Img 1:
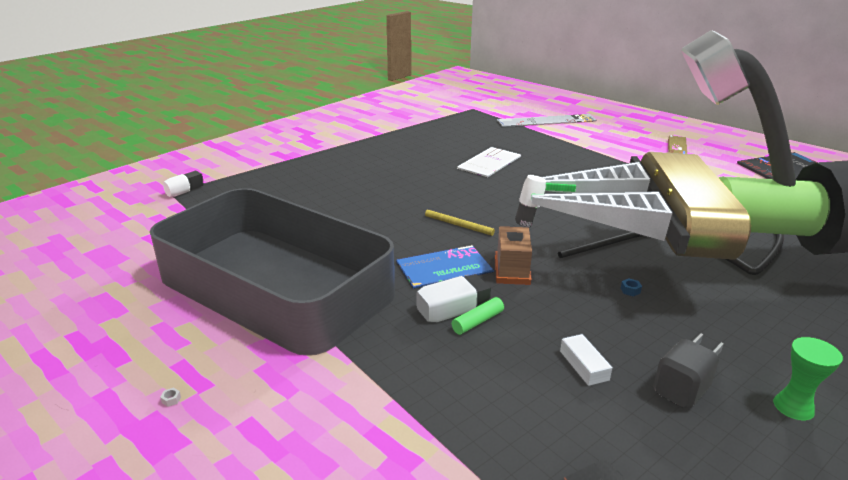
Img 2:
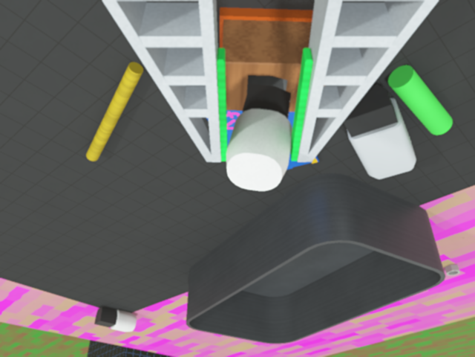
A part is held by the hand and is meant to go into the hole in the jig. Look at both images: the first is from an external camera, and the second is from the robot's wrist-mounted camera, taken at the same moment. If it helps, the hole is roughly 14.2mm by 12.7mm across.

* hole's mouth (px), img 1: [515, 236]
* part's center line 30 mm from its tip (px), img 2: [257, 157]
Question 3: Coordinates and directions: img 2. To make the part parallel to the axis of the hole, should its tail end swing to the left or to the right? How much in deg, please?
right, 9°
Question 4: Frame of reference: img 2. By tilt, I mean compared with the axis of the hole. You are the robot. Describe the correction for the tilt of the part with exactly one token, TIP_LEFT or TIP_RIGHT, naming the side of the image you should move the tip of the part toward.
TIP_LEFT
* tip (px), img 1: [523, 223]
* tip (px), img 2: [269, 101]
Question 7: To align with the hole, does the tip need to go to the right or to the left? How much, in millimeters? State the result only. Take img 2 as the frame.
left, 0.8 mm
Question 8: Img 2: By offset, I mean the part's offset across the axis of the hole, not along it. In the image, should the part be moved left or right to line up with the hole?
Left
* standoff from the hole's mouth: 11.8 mm
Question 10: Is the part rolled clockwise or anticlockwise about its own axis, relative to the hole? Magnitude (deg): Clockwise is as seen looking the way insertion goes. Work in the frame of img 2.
anticlockwise, 2°
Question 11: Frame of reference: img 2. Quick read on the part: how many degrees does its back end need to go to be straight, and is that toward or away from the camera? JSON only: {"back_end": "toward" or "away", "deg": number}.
{"back_end": "away", "deg": 13}
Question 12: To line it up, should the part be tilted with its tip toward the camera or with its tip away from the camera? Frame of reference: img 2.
Tilt it 13° with its tip toward the camera.
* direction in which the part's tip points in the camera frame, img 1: [-0.21, 0.91, 0.35]
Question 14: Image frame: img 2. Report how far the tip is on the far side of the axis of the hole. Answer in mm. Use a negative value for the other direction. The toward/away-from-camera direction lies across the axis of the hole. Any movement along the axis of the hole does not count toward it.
-5.4
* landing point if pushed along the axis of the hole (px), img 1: [522, 236]
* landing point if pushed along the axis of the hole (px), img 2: [268, 77]
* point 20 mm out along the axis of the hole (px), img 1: [517, 213]
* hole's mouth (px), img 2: [266, 89]
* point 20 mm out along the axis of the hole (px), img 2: [268, 130]
